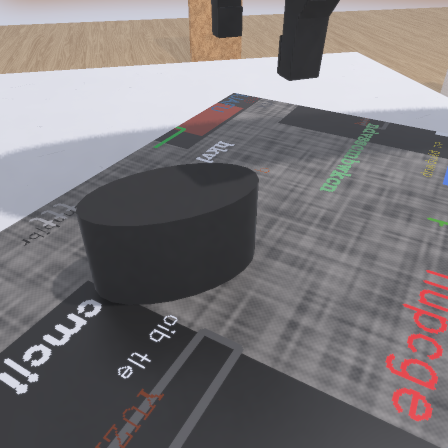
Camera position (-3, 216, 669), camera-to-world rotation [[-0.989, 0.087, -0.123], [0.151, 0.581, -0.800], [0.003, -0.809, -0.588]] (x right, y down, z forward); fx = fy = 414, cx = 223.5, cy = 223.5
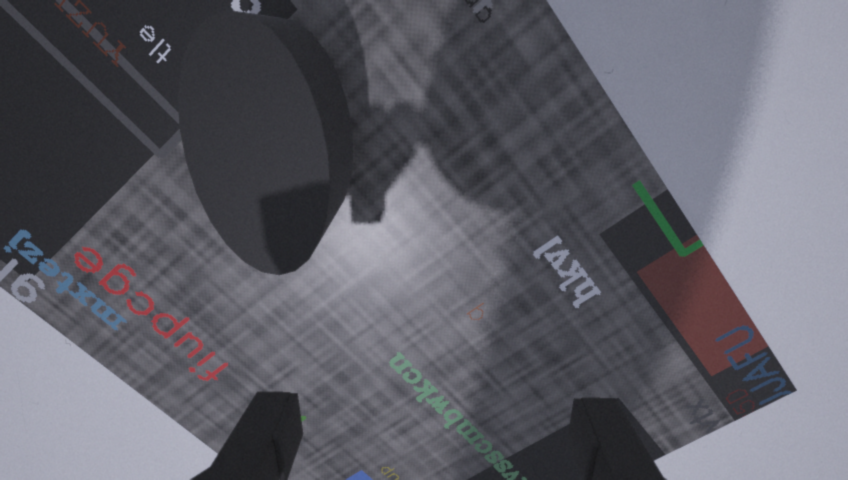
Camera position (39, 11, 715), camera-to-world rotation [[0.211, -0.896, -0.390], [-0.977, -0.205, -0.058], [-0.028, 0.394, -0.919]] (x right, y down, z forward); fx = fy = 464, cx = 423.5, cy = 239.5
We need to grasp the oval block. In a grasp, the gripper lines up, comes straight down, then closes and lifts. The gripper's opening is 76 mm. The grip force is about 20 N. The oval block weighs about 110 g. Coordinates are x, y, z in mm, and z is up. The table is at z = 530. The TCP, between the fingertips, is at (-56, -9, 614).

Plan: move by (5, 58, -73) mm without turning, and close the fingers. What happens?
A finger catches its edge, and pushes it aside.
